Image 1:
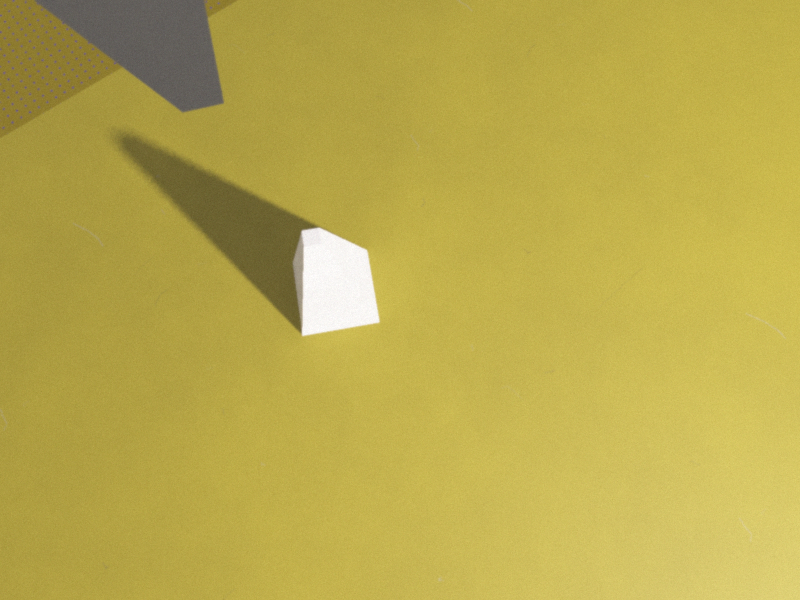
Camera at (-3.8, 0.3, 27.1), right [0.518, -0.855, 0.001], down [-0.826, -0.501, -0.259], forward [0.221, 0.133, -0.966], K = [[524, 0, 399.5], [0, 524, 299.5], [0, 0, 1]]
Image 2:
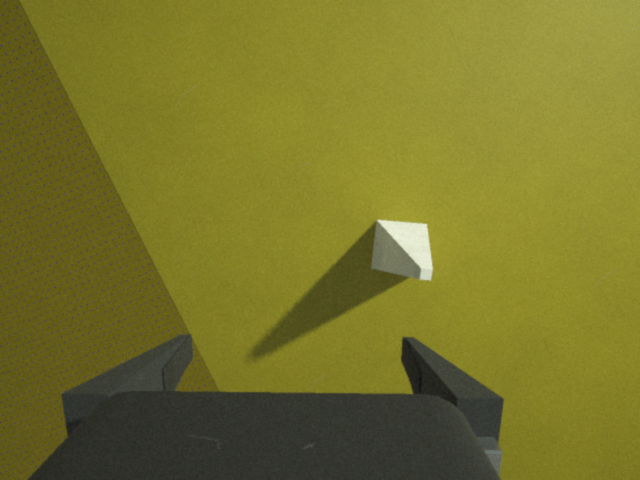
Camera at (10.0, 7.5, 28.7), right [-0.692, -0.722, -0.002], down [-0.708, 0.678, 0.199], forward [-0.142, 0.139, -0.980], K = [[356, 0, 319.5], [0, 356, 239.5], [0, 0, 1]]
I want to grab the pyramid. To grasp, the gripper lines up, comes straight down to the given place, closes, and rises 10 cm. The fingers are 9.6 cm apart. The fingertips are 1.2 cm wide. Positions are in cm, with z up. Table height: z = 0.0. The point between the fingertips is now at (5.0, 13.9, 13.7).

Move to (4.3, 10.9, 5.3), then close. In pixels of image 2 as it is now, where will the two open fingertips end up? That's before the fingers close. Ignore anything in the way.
(271, 264) and (413, 266)

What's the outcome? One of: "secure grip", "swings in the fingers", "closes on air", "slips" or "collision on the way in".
collision on the way in

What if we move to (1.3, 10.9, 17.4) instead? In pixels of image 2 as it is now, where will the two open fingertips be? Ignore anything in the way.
(285, 413) and (553, 416)

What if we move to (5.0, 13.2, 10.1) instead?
(223, 307) and (396, 308)
